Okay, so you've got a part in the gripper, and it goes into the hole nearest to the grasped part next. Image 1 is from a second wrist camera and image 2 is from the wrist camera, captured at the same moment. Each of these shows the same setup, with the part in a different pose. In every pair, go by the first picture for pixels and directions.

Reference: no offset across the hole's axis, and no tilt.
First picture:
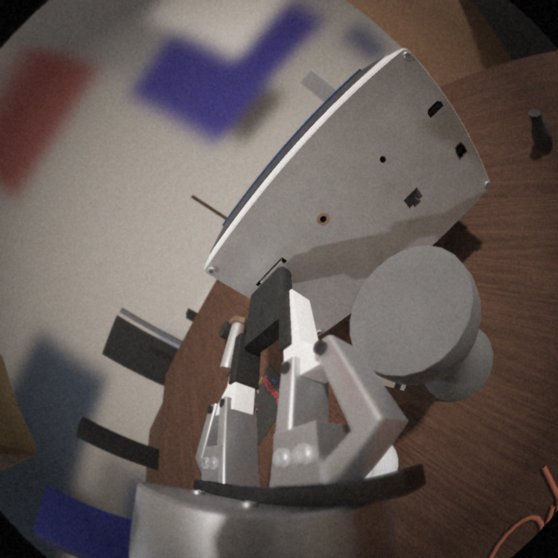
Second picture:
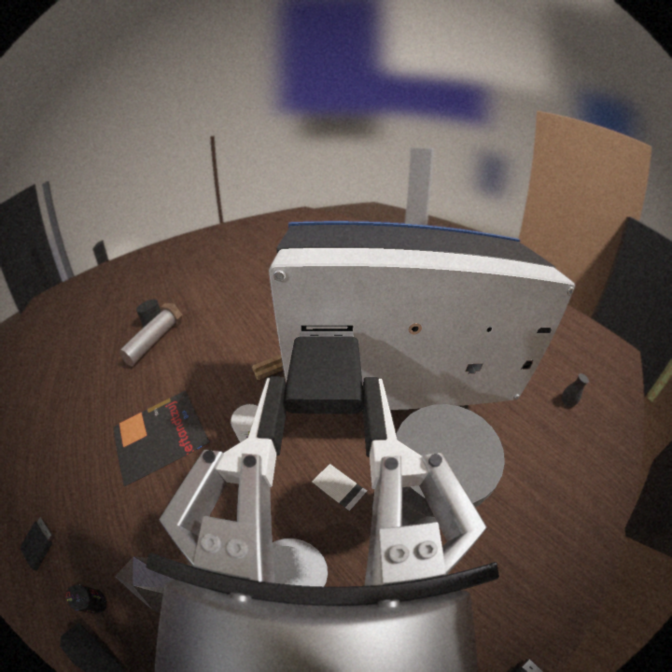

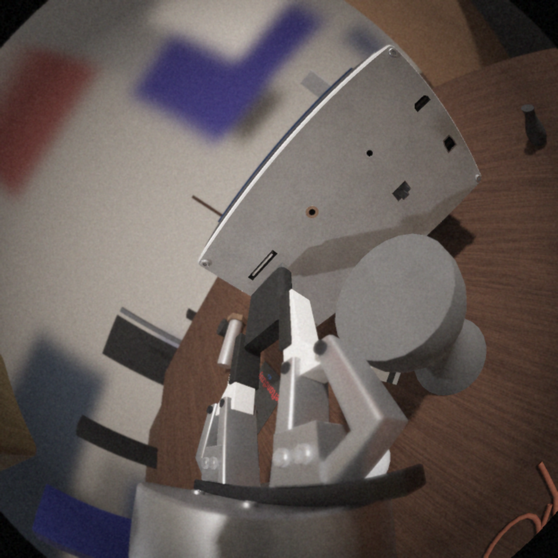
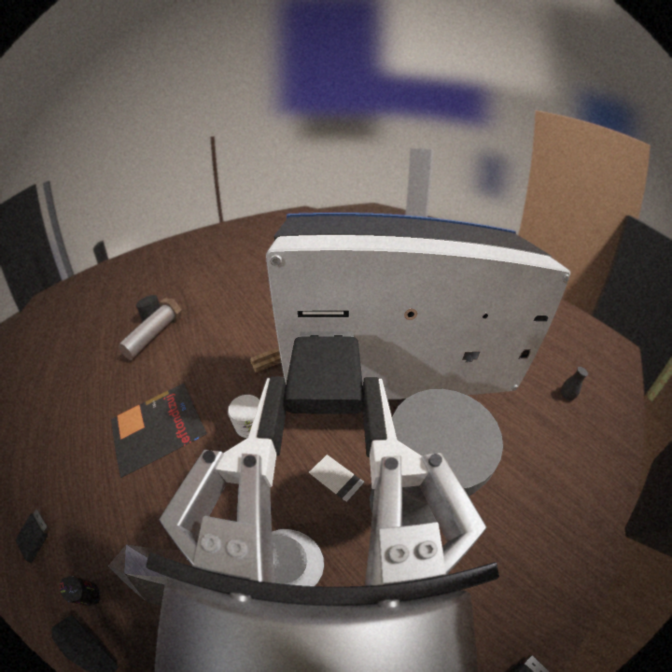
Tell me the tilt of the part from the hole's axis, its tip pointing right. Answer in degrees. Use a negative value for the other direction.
0
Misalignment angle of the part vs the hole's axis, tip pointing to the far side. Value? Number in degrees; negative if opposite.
0
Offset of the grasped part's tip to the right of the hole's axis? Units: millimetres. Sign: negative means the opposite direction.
+6.4
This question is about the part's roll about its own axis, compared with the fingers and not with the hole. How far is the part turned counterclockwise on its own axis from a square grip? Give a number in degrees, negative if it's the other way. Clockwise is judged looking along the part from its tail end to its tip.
0
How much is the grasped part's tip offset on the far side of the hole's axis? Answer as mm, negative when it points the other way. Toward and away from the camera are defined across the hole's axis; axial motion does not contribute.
+1.5
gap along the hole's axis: 10.9 mm
